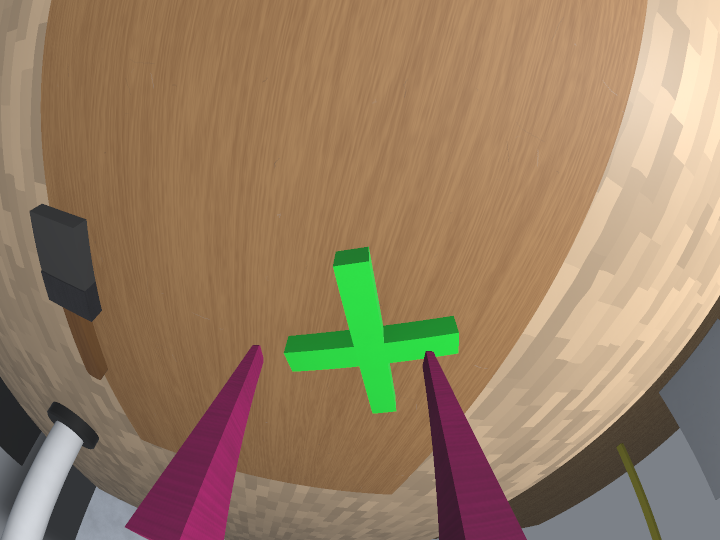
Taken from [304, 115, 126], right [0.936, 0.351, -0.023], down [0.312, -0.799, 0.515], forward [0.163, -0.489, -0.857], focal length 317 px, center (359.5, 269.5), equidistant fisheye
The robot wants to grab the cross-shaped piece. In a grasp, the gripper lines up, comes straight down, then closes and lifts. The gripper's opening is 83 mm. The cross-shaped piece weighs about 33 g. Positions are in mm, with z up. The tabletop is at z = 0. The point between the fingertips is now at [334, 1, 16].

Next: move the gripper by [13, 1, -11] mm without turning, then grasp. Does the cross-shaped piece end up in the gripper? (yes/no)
no

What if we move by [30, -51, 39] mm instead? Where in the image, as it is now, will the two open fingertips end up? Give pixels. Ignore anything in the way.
[287, 469] and [434, 473]

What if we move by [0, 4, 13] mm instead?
[257, 366] and [432, 373]

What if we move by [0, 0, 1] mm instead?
[261, 353] and [424, 359]

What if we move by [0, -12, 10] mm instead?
[254, 379] and [415, 386]
